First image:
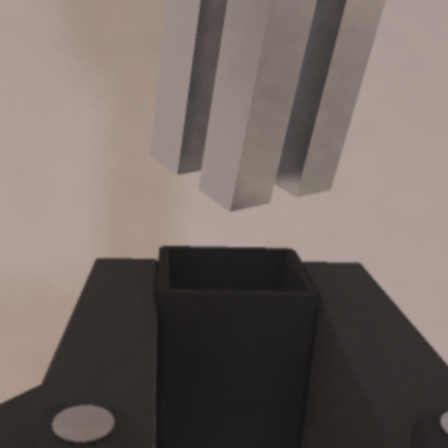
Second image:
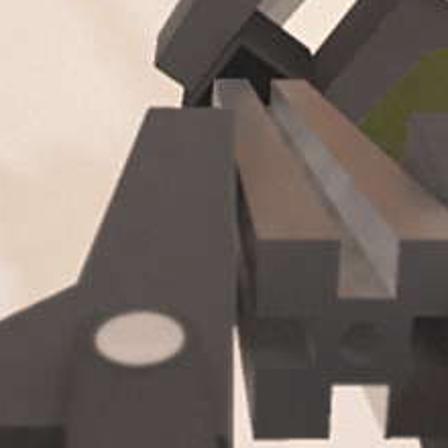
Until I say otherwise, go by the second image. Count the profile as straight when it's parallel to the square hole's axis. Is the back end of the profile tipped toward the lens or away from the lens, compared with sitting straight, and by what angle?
Toward the lens, 14°
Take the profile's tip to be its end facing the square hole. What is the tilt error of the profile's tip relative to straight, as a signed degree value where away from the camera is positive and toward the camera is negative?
+14°
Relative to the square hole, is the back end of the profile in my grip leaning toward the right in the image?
Yes
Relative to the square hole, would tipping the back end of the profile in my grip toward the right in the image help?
No
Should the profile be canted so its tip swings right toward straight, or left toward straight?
Right
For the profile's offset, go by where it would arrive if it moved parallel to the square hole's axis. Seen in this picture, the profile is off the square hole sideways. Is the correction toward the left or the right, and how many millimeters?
Toward the left, 1.2 mm
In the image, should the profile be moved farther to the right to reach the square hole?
No
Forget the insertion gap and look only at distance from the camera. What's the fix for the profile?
Move it away from the camera.
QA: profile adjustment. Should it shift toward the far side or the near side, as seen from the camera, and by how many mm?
Far side, 1.3 mm
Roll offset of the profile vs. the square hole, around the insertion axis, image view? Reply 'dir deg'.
ccw 35
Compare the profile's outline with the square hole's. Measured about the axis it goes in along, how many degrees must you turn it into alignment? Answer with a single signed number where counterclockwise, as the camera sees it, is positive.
-35 degrees
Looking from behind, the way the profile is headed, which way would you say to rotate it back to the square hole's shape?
Clockwise.
